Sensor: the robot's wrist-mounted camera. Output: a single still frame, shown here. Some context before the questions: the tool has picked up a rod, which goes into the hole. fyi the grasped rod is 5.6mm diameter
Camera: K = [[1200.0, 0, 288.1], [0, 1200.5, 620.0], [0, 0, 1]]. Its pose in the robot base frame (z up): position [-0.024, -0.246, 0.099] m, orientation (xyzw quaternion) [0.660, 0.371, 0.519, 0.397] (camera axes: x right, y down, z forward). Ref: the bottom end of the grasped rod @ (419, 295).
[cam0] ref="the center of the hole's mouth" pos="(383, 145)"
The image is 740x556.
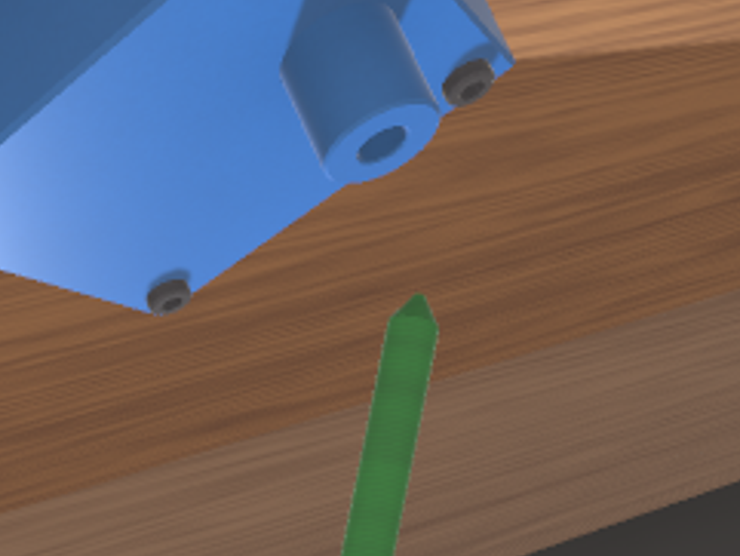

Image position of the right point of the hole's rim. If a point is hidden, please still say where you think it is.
(407, 131)
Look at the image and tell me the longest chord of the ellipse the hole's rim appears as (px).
55 px
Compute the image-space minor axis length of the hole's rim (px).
25 px
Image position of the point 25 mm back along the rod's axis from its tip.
(374, 521)
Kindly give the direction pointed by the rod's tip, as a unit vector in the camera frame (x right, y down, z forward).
[0.20, -0.98, 0.07]
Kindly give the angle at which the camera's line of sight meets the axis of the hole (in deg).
64 deg
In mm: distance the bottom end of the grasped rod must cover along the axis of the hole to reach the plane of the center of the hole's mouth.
16.6 mm
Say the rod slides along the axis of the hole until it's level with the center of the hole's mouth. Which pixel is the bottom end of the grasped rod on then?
(358, 164)
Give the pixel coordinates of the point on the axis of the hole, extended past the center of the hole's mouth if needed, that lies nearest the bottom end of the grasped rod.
(446, 278)
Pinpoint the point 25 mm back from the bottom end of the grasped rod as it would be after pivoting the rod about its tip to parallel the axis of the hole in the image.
(516, 503)
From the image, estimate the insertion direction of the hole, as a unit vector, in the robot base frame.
[0.00, 0.00, -1.00]
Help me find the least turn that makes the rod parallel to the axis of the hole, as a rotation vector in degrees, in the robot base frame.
[-35, 2, 0]
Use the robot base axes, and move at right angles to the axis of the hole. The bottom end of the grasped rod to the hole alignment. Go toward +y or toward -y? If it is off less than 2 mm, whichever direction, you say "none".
+y
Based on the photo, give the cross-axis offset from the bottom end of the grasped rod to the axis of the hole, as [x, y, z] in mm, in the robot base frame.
[-1.2, 3.2, 0.0]
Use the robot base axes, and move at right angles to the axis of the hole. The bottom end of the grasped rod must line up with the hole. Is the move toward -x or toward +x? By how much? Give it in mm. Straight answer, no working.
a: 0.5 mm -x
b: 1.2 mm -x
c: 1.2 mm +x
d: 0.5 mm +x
b
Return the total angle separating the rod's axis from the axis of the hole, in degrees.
35 deg
